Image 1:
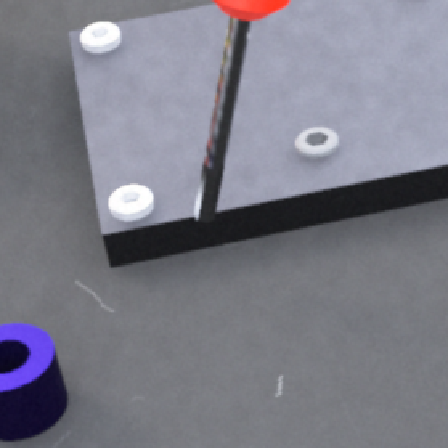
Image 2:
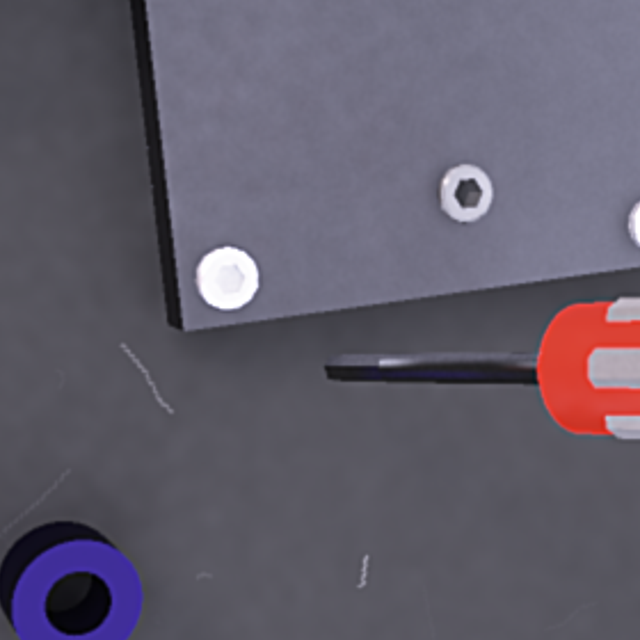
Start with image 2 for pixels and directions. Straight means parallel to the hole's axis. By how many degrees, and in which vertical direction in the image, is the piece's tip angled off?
9° down
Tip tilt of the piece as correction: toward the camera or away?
As correction, the tip should be tilted 17° away from the camera.
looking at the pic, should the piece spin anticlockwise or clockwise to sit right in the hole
anticlockwise
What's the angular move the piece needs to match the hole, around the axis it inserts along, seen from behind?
18 degrees counterclockwise
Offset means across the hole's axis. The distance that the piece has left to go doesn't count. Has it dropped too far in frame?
Yes
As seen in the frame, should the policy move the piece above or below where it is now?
Above
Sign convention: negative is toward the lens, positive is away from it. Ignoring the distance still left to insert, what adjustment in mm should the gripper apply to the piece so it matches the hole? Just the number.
15.0
